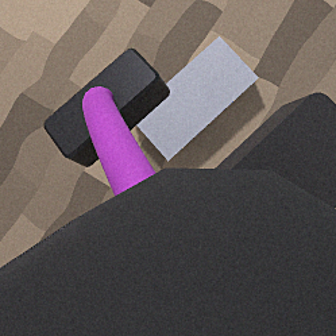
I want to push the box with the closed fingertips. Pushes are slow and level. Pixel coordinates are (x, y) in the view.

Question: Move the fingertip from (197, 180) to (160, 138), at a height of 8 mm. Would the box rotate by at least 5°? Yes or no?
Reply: Yes
